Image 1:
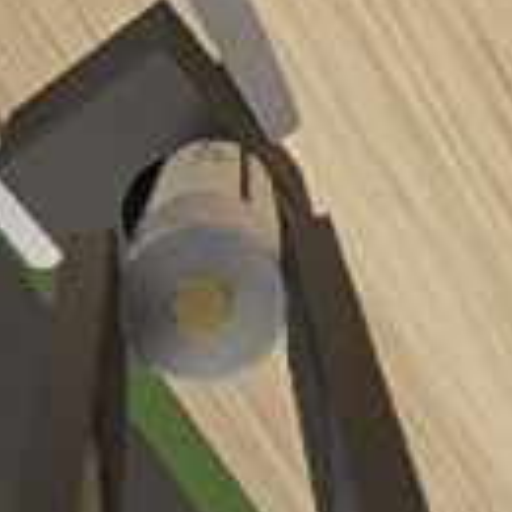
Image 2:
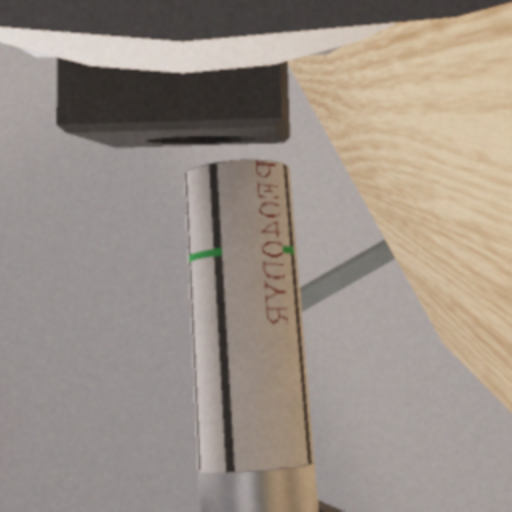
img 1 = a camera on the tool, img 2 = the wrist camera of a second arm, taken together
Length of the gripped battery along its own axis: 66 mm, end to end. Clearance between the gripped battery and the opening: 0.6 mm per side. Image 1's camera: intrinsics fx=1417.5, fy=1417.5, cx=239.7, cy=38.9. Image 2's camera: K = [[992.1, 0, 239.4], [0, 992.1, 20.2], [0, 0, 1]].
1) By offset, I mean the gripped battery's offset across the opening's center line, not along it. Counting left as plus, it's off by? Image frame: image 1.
-4.7 mm

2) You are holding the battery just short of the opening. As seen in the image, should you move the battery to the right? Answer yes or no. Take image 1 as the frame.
No

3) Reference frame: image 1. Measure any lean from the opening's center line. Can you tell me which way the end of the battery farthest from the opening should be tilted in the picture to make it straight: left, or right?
Right

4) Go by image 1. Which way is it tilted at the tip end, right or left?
right

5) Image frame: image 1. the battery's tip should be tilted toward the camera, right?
yes

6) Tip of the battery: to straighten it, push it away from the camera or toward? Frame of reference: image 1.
Toward

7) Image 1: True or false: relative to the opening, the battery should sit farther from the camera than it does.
True
